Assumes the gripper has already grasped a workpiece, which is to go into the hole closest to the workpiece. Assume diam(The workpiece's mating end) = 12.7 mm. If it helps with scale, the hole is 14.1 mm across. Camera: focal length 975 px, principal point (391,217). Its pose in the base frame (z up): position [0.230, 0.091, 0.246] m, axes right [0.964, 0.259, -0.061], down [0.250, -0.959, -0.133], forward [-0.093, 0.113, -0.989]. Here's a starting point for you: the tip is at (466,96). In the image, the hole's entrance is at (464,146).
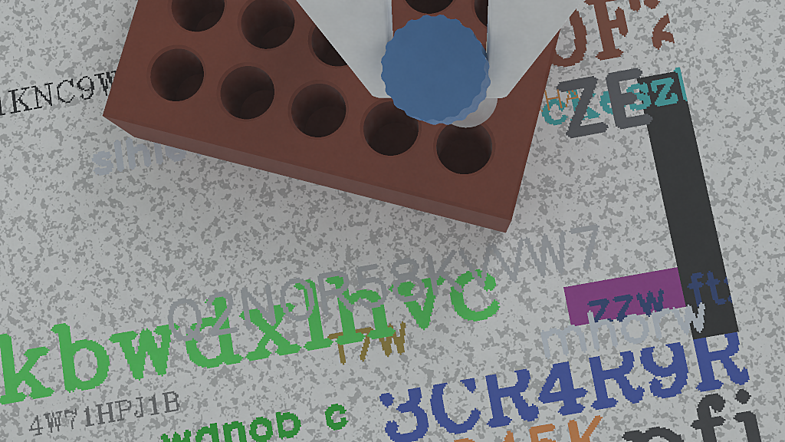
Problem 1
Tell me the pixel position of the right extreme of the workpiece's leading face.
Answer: (494,96)
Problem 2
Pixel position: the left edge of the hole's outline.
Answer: (436,146)
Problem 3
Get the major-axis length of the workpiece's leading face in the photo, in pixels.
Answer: 56
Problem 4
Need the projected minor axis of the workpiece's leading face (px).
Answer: 55
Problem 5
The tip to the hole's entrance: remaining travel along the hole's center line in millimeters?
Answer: Hard to tell from nearly end-on: probably 34 to 60 mm. A look from the side would help.
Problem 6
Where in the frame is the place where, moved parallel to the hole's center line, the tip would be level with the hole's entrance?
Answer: (464,142)
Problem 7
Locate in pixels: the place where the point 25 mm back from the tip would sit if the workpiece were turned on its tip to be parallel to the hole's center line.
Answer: (469,61)
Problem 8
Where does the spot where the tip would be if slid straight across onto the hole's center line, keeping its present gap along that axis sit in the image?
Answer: (467,101)
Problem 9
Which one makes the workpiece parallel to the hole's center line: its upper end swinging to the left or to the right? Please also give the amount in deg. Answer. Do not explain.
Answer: 6° right
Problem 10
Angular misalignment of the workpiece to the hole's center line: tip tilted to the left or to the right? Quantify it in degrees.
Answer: 6° right
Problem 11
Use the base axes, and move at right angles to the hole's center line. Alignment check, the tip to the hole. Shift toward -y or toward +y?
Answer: -y
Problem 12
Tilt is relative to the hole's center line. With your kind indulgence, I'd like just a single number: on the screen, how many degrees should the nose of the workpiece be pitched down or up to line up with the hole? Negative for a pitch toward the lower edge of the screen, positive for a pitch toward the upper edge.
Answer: -10°
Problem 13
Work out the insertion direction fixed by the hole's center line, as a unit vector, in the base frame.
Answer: [0.00, 0.00, -1.00]
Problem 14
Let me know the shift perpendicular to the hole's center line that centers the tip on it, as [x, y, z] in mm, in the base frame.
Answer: [0.3, -0.9, 0.0]
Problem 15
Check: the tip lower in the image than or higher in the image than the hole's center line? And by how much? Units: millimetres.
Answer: 0.9 mm higher
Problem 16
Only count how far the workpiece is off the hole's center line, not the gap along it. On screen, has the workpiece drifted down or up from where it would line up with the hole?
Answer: Up
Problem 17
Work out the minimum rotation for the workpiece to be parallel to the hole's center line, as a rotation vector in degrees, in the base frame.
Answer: [-11, 3, 0]
